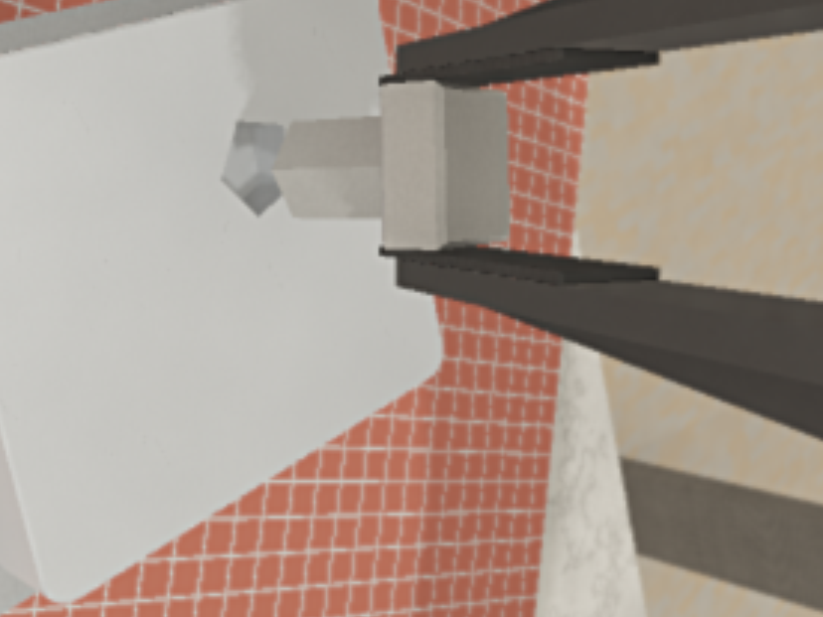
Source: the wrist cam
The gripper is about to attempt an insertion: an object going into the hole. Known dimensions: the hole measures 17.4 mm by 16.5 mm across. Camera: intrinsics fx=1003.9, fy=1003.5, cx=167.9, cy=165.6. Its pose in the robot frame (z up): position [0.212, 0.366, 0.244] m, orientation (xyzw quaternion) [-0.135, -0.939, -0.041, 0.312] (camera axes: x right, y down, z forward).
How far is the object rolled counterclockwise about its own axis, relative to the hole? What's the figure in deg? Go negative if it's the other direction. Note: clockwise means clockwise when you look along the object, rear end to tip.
-16

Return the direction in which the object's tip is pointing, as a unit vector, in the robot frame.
[0.20, -0.04, -0.98]

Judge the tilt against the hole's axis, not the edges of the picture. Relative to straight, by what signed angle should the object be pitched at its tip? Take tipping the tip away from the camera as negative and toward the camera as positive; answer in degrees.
-12°

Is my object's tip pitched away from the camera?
No.

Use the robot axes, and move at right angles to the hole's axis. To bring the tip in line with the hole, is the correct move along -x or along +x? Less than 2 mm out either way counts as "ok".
-x

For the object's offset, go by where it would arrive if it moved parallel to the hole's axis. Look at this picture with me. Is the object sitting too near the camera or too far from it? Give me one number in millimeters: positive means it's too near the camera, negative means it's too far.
+2.9 mm

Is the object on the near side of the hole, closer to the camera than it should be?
Yes

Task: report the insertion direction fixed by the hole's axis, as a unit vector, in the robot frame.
[0.00, 0.00, -1.00]

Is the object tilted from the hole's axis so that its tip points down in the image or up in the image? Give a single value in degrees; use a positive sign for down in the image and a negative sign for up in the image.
1

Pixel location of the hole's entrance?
[259, 165]

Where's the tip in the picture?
[301, 169]

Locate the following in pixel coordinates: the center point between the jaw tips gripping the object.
[419, 166]

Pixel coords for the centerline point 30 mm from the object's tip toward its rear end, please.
[477, 165]

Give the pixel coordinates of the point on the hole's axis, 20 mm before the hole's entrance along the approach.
[344, 164]

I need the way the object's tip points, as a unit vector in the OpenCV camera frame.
[-0.75, 0.02, 0.66]

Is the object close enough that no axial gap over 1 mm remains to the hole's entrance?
No

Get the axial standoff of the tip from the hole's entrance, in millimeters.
13.2 mm

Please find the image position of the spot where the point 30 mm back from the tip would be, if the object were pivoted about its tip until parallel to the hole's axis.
[454, 169]

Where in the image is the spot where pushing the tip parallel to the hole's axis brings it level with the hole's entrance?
[247, 170]
